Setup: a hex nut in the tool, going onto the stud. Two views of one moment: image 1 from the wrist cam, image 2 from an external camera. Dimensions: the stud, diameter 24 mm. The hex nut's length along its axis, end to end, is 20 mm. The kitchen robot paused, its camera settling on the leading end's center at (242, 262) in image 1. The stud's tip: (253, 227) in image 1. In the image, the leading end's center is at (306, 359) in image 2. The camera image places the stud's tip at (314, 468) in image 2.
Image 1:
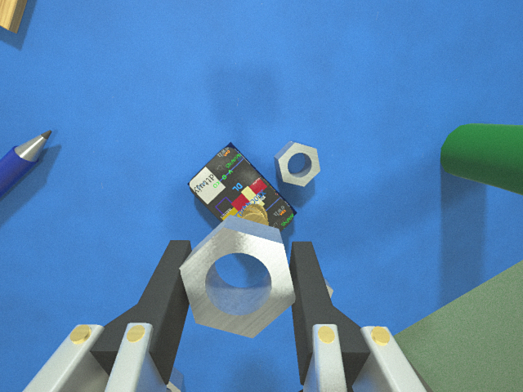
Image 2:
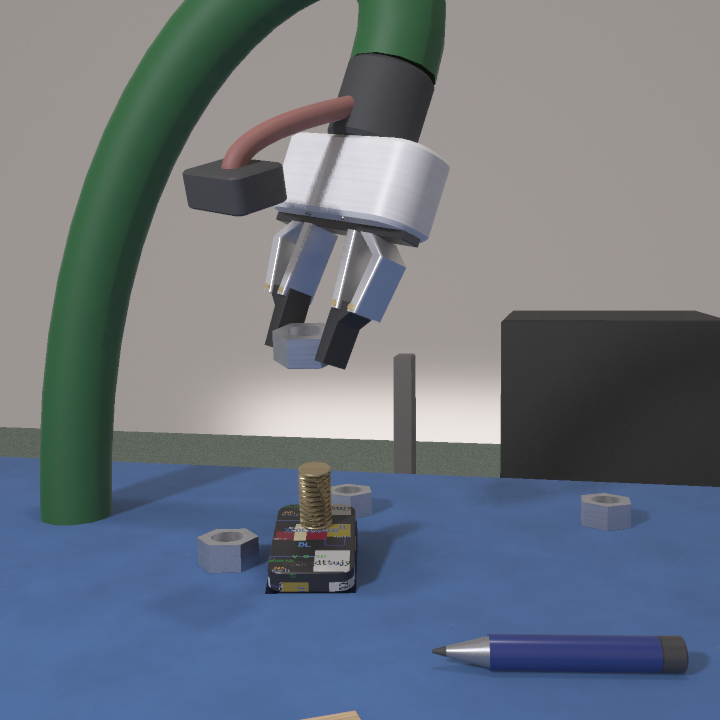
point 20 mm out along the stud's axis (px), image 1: (253, 235)
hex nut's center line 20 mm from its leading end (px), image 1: (238, 284)
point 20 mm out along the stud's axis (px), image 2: (313, 442)
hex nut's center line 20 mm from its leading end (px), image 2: (305, 331)
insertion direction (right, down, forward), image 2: [0.01, 0.95, 0.31]
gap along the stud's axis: 84.0 mm
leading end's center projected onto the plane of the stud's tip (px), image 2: (309, 472)
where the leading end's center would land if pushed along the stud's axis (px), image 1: (249, 218)

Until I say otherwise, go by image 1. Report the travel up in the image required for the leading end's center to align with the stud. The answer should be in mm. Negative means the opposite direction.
-7.6

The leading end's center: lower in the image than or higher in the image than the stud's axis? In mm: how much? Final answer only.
higher, 7.6 mm

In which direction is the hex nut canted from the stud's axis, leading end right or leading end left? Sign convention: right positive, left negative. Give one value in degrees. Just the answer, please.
0

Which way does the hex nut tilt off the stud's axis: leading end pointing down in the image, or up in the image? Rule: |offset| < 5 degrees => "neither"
neither

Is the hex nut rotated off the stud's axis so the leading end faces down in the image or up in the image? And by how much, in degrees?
0 degrees

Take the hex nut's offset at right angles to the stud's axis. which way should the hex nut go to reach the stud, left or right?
right

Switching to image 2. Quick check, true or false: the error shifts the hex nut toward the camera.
True

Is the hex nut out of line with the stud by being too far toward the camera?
Yes
